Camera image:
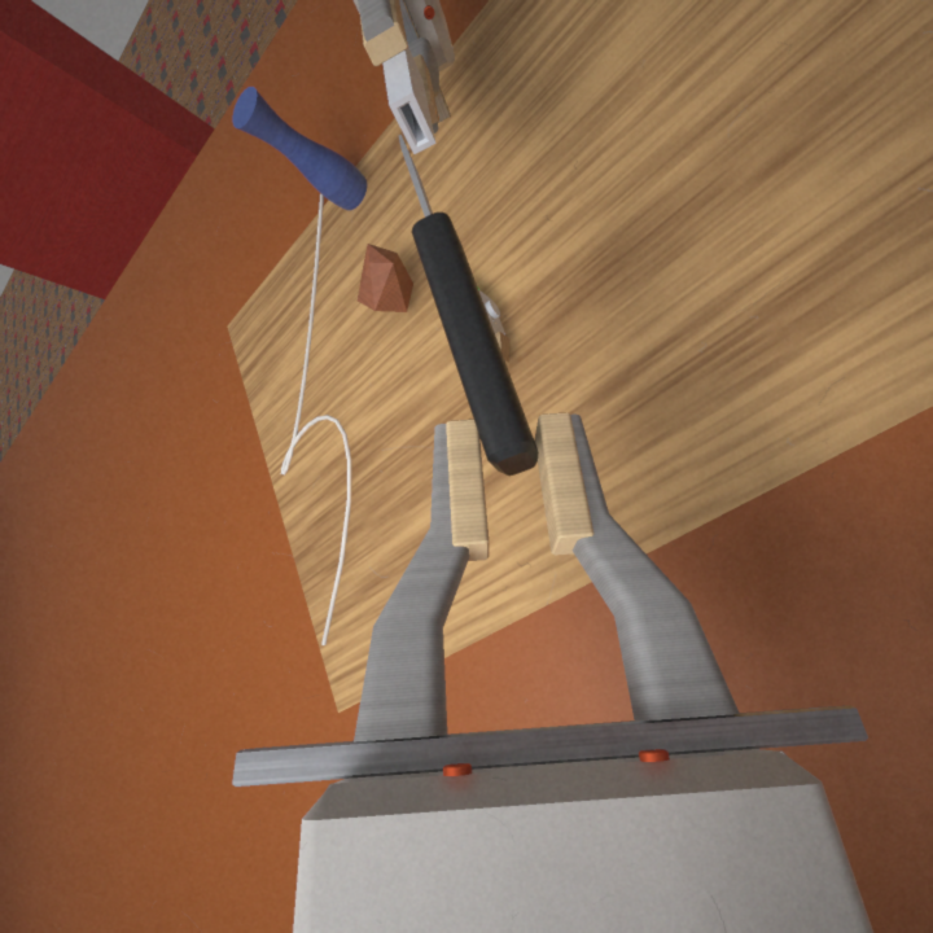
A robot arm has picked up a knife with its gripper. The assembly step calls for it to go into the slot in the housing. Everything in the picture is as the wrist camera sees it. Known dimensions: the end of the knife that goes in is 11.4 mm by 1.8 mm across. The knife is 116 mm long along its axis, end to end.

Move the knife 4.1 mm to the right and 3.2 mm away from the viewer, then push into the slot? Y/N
No. Tilt the knife's tail end 7.5 deg to the left and 6.3 deg toward the viewer, pivoting on its tip. Twist it 3.5 deg anticlockwise, as seen from its tail end. Then make that move, and slide it straight in.

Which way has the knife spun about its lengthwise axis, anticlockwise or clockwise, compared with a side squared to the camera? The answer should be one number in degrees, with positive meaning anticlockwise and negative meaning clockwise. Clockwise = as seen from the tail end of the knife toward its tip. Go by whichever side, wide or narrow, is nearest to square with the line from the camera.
+5.0

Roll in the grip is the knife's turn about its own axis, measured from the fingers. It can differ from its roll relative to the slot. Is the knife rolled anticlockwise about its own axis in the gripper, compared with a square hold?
yes

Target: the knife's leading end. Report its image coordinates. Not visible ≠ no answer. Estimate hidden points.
x=404, y=146

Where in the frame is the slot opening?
x=413, y=125

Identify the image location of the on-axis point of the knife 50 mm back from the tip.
x=446, y=264

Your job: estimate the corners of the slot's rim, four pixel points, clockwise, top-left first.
x=400, y=109, x=409, y=104, x=425, y=139, x=417, y=144

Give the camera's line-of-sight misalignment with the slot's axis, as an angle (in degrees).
30.6 deg

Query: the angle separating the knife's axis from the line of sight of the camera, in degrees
39.0 deg

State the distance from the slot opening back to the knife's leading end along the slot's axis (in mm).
15.8 mm

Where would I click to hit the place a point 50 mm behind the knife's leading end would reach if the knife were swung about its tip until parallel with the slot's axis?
x=422, y=255

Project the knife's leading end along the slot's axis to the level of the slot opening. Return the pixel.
x=400, y=117

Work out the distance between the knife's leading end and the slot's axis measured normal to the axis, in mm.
5.2 mm

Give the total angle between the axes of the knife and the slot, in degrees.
9.8 deg
